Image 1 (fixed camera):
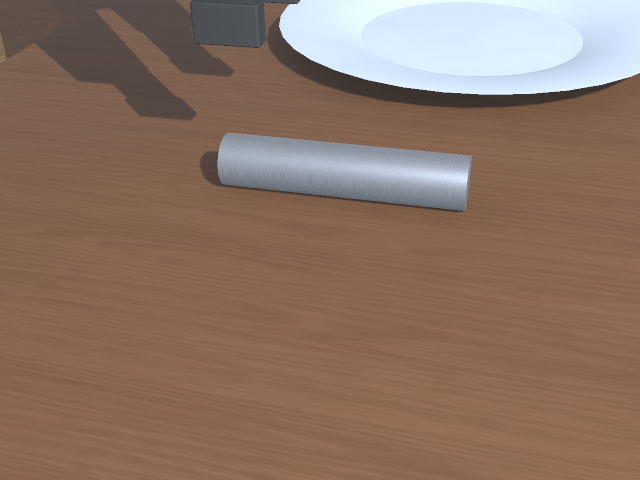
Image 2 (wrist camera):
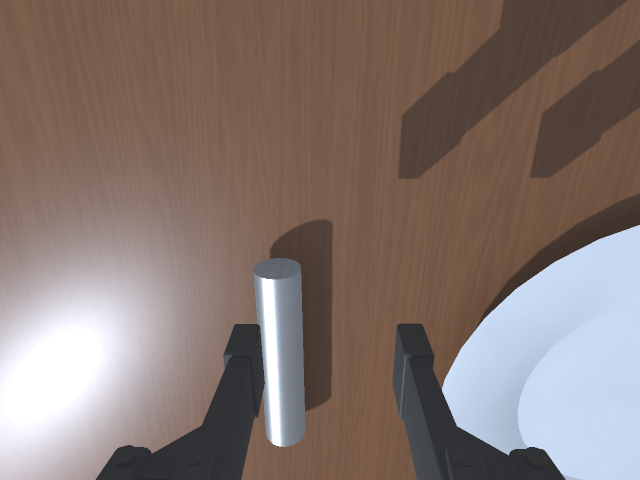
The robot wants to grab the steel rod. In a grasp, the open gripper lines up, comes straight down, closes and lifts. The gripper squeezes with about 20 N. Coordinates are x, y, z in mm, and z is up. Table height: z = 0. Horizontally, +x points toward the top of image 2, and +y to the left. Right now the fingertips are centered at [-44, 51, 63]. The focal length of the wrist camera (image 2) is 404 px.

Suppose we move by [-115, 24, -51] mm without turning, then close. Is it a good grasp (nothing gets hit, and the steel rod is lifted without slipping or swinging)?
No

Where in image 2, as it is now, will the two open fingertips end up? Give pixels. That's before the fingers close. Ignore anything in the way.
[245, 459] and [324, 459]

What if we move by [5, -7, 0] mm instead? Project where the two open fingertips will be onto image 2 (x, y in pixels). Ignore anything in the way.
[283, 343] and [416, 343]

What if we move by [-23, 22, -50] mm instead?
[234, 325] and [327, 324]

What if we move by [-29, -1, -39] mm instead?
[280, 350] and [378, 350]
